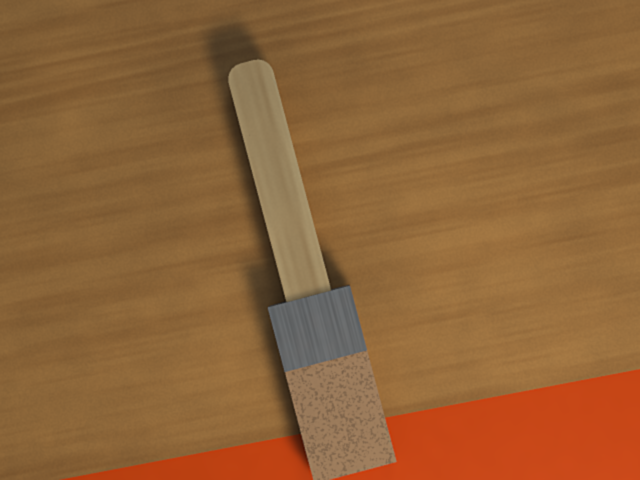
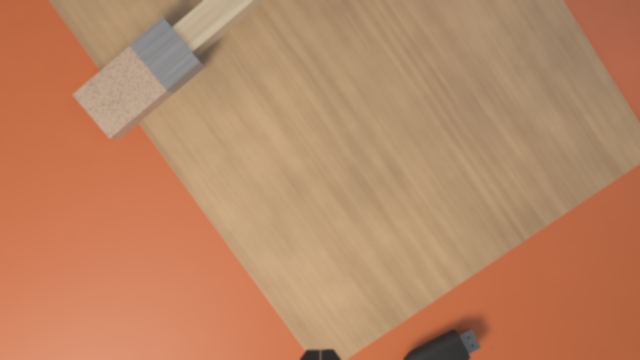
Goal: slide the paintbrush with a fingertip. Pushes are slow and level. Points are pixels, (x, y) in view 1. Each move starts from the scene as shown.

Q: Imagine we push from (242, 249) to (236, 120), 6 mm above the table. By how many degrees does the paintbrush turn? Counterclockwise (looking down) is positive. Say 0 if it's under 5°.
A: 0

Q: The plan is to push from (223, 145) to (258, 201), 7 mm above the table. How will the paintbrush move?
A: It slides along with almost no turn.

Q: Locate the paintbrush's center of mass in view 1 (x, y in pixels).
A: (308, 292)
